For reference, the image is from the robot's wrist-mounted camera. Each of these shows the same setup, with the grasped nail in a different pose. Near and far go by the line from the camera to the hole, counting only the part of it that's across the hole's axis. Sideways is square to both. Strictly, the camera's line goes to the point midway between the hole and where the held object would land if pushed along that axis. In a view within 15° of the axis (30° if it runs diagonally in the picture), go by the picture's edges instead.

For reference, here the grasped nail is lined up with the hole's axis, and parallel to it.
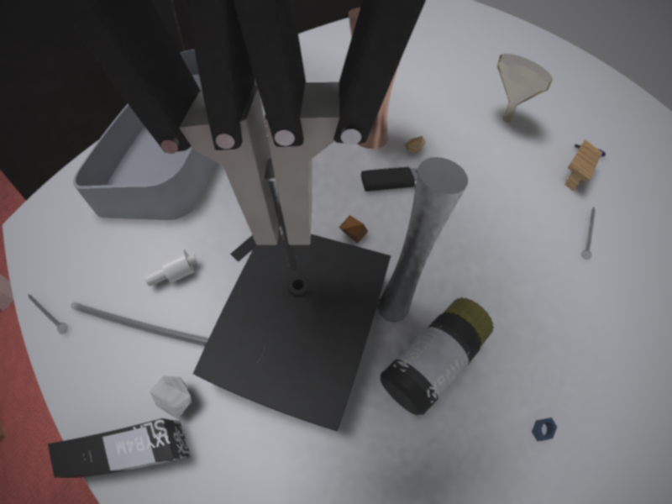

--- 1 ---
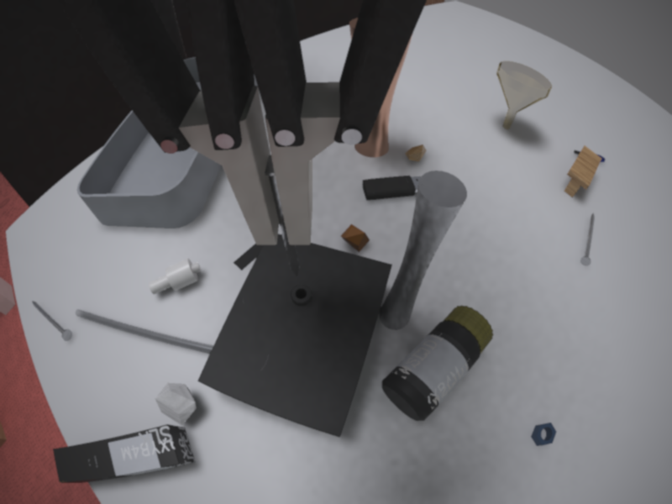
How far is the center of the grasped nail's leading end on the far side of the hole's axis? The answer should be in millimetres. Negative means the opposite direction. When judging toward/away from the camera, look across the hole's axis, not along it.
0
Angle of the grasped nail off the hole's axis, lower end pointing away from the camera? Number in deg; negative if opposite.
-3

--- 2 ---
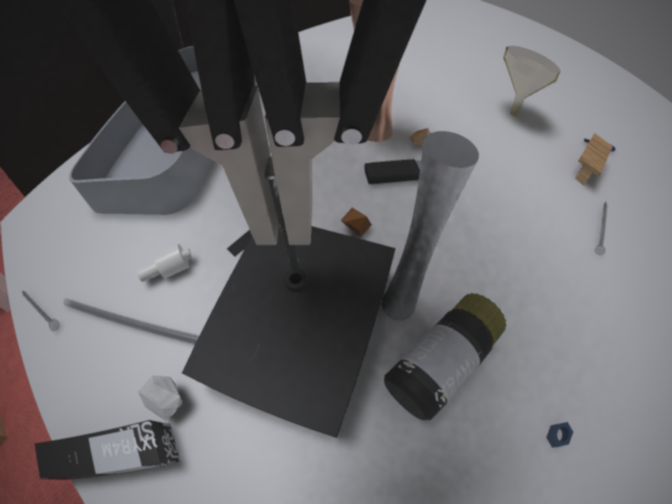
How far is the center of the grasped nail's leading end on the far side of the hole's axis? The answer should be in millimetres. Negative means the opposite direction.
1
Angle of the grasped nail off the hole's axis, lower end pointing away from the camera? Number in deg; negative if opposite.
-1

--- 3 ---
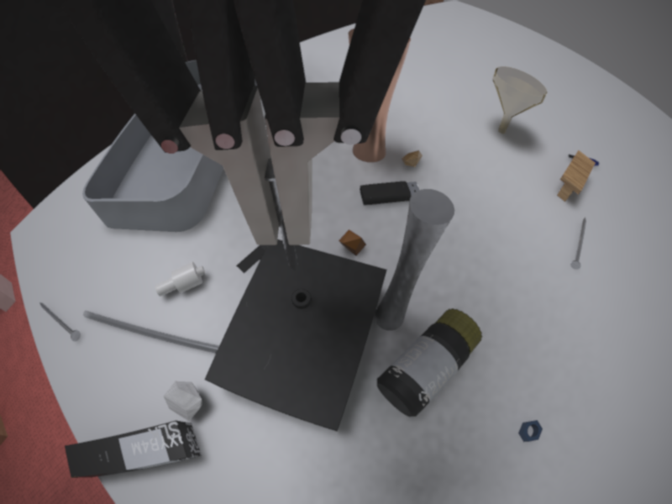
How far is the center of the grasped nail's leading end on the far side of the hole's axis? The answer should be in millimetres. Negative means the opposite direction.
0
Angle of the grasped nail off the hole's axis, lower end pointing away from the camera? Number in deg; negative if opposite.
0

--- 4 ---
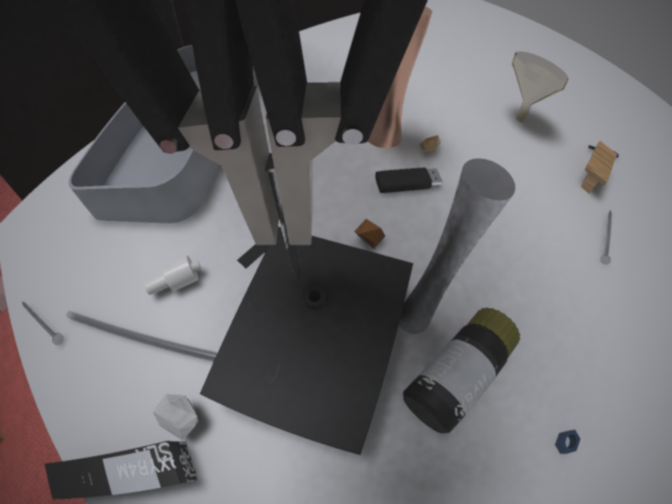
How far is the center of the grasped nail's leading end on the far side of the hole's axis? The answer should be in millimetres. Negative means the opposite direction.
7
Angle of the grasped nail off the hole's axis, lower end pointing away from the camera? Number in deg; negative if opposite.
-7

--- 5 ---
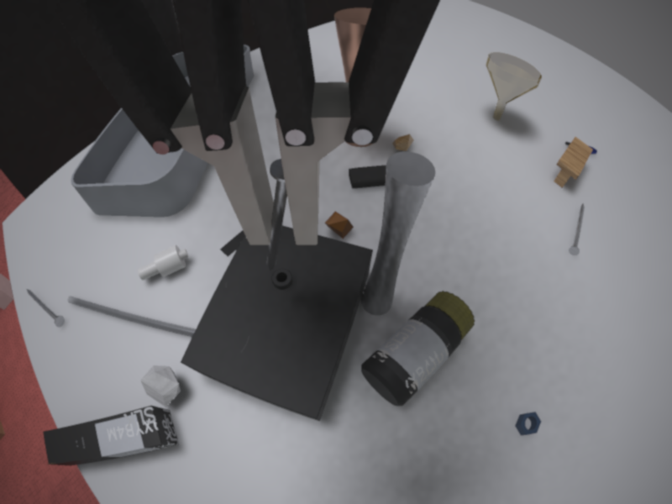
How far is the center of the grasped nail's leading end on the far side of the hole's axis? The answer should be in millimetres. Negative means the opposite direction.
-5

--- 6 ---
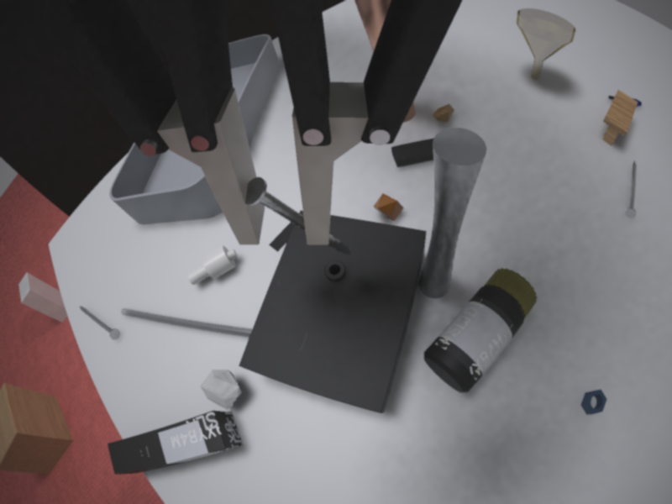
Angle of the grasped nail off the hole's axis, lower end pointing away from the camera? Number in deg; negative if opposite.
1

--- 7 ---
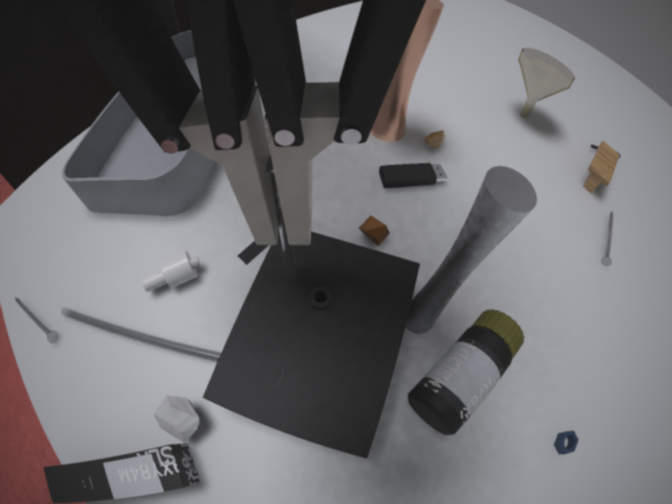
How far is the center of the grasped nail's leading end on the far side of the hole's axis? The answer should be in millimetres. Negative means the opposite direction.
10
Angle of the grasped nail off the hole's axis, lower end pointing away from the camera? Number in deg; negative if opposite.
-9
